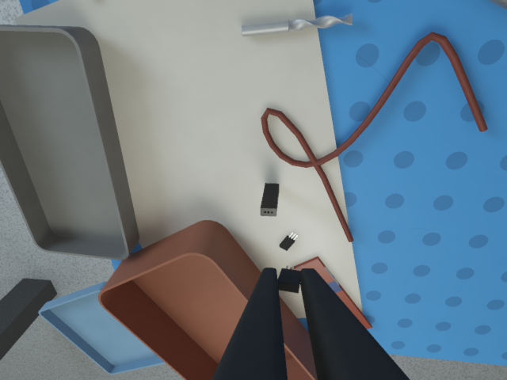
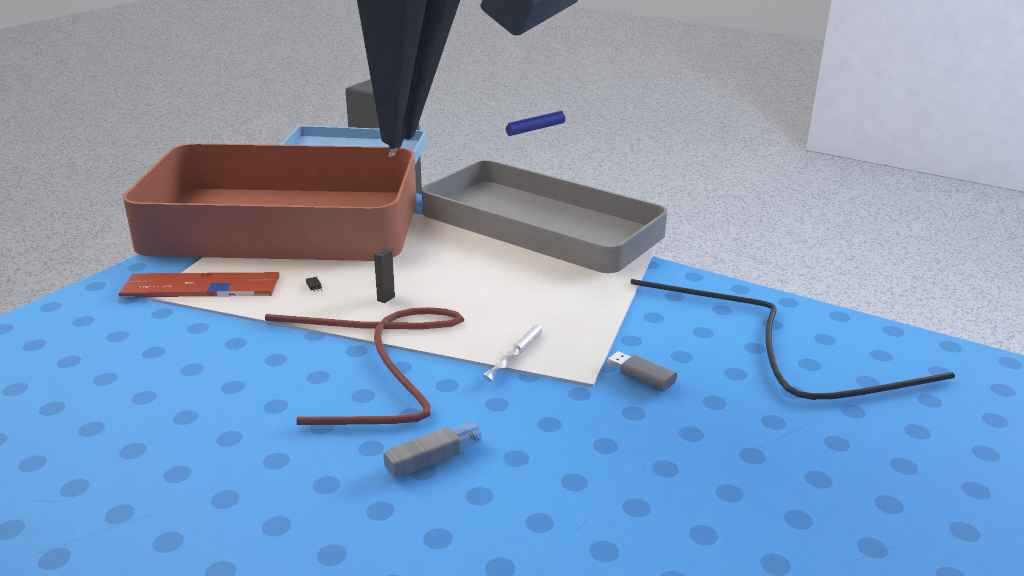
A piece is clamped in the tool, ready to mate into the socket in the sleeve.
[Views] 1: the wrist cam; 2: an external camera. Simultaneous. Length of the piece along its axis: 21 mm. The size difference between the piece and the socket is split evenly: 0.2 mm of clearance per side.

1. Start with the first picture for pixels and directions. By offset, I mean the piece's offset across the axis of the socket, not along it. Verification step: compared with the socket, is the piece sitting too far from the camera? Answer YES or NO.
NO
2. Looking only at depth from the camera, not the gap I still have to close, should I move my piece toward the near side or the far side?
Toward the far side.
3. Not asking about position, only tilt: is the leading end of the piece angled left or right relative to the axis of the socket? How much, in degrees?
right, 7°
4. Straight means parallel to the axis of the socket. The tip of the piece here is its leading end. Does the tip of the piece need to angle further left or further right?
Further left
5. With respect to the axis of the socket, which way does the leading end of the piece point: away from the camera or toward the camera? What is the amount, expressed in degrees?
away, 22°
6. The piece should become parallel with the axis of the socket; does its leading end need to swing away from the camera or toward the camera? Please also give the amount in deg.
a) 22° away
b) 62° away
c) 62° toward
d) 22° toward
d
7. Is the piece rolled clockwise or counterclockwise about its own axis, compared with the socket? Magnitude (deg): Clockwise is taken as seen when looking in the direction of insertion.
Hard to tell from this view: somewhere between 30° clockwise and 7° counterclockwise. A closer look or another angle would help.
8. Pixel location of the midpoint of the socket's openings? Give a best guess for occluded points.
(268, 212)
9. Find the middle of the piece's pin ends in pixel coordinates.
(292, 267)
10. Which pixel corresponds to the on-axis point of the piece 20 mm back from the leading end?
(287, 286)
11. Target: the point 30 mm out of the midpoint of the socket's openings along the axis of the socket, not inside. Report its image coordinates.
(264, 237)
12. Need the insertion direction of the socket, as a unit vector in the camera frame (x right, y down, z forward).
[0.13, -0.49, 0.86]
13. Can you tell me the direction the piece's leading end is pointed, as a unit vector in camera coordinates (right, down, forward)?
[0.23, -0.13, 0.96]
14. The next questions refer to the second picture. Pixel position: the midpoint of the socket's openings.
(383, 252)
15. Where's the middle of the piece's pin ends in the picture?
(391, 155)
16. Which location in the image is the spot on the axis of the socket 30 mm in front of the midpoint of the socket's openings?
(380, 214)
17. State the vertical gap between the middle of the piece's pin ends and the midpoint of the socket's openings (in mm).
85 mm
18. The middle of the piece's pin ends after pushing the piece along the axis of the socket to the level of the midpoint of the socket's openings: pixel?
(398, 272)
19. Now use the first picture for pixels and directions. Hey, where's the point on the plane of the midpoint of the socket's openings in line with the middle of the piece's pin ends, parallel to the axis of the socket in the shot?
(294, 179)
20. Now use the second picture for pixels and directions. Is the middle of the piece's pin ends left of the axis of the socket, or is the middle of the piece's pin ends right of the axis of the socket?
right
